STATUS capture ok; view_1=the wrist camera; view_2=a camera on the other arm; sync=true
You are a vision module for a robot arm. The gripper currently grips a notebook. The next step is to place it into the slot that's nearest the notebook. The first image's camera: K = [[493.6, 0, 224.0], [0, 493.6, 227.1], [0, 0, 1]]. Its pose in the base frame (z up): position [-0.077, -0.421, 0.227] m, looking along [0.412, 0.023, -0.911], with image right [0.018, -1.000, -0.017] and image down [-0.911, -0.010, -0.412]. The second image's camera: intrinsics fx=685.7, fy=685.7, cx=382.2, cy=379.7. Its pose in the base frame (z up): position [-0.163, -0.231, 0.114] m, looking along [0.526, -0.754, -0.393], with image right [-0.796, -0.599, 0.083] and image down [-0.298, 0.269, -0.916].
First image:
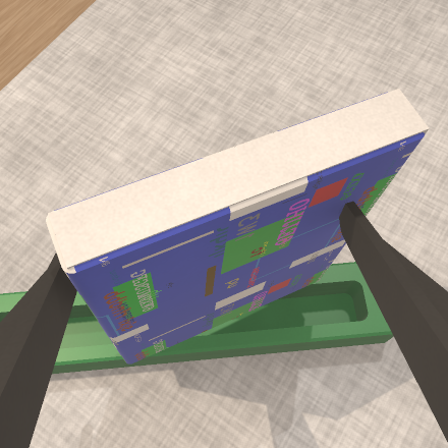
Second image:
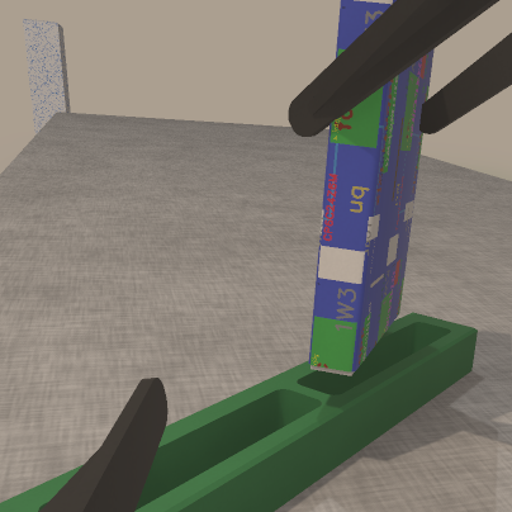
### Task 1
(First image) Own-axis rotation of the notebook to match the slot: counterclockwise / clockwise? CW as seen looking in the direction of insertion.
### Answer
clockwise

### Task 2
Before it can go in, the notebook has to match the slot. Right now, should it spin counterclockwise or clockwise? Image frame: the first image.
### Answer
clockwise

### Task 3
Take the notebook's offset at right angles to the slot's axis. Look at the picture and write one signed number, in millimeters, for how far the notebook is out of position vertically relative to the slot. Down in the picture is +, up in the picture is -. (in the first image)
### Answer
+1.1 mm

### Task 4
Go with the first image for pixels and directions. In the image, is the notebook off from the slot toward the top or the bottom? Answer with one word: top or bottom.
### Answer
bottom

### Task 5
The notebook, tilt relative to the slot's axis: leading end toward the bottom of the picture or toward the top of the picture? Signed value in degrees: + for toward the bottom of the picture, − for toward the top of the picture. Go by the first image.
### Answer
1

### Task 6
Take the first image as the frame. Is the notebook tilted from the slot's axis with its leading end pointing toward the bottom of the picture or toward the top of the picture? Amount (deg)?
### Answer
down, 1°

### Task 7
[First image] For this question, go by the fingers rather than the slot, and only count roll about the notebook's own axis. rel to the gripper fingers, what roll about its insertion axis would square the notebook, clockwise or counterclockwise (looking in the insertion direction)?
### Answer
clockwise

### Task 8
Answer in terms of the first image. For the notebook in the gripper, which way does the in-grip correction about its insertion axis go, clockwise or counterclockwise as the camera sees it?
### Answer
clockwise

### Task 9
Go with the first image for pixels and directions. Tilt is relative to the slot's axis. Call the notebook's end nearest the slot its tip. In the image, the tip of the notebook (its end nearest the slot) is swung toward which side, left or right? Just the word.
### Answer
left

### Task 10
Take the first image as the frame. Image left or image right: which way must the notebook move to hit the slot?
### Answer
Image right

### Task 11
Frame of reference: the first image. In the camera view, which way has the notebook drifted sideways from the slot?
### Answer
To the left

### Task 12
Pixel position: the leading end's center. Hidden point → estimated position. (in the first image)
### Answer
[221, 305]

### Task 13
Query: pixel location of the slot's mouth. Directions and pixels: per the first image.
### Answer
[261, 309]

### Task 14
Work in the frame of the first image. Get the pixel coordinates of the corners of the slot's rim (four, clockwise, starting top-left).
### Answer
[155, 298], [361, 279], [369, 320], [157, 339]

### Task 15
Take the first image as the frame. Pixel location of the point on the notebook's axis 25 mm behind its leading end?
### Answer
[225, 285]

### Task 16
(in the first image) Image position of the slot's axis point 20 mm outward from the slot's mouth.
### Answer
[263, 295]

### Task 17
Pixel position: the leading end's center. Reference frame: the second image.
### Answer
[360, 338]

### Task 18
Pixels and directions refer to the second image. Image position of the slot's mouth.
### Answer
[383, 353]

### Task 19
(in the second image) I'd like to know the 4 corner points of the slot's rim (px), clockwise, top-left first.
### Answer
[292, 382], [417, 320], [454, 330], [336, 397]

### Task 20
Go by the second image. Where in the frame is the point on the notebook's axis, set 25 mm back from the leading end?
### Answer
[368, 268]

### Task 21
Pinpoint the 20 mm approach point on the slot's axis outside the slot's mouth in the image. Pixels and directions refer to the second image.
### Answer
[387, 303]

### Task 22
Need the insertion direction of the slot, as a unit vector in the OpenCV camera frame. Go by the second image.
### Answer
[-0.08, 0.92, 0.39]

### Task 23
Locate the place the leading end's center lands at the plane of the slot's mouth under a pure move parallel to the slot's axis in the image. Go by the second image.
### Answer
[358, 365]

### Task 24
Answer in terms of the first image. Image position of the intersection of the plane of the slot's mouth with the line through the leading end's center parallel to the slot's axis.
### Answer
[222, 311]
